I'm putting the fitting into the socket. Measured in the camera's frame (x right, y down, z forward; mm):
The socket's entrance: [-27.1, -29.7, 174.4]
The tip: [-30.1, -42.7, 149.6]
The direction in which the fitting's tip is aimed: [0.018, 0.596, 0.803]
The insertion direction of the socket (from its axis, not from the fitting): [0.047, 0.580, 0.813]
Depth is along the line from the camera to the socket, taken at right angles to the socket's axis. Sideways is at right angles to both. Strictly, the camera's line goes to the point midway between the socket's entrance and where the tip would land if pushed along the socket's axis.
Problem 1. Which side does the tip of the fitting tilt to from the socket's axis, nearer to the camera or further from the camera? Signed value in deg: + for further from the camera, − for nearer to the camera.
-1

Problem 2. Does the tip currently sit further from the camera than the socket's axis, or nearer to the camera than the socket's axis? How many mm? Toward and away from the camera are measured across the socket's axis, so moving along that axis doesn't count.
nearer, 3.3 mm

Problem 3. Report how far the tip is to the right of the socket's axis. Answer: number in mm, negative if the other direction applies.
-2.6

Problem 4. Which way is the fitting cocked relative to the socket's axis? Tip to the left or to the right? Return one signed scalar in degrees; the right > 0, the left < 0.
-2
